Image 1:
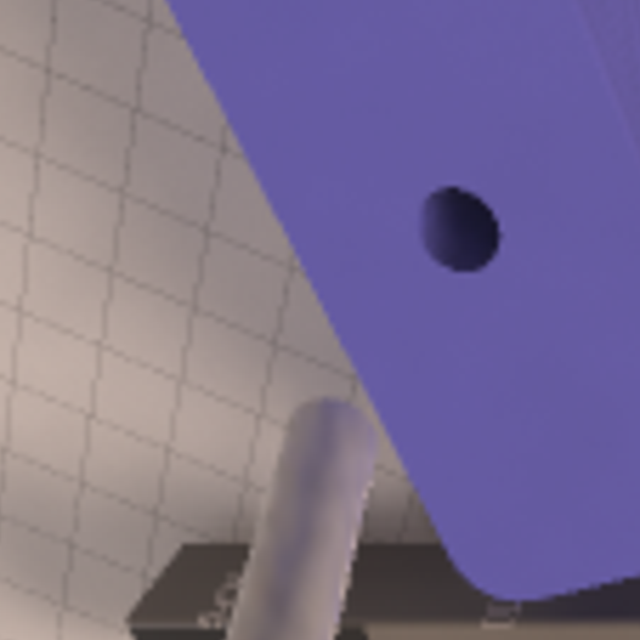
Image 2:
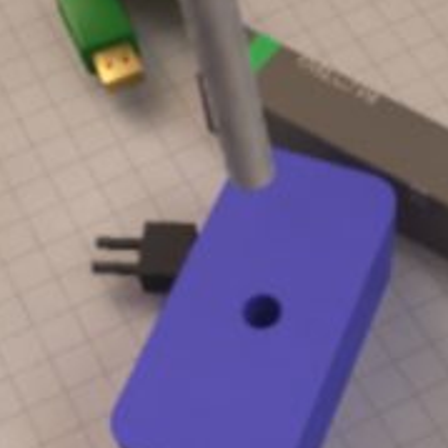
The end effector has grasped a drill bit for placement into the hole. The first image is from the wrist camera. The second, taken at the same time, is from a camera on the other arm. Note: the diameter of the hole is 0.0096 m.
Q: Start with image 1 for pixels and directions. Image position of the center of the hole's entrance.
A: (458, 230)
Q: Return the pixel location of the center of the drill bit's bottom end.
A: (333, 433)
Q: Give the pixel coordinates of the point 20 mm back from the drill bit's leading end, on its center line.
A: (303, 551)
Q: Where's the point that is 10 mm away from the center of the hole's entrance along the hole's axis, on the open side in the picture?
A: (430, 267)
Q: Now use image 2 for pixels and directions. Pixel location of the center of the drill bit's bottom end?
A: (252, 178)
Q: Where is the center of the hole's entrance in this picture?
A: (261, 311)
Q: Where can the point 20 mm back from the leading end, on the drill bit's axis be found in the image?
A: (229, 82)
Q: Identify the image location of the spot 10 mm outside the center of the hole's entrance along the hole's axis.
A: (257, 286)
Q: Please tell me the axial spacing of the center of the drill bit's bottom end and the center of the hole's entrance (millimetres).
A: 41.6
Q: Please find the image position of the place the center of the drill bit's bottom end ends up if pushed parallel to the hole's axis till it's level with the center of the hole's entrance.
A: (271, 302)
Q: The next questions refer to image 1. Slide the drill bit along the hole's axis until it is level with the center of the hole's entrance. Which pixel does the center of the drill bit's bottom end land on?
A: (460, 259)
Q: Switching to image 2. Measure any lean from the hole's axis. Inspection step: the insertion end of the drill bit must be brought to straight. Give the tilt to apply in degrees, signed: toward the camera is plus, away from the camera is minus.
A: -11.2°
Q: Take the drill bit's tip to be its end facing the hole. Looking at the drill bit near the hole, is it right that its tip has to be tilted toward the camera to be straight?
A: No
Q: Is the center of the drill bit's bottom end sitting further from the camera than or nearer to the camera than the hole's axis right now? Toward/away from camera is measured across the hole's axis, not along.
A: further
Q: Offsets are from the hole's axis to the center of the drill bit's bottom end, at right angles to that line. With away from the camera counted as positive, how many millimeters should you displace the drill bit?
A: -2.0 mm
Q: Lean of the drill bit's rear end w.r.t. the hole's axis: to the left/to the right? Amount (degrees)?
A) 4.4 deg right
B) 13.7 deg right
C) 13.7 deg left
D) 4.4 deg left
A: D
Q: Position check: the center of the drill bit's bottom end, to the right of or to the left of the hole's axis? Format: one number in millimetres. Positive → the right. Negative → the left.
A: 2.6
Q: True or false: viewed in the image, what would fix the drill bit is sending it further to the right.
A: False
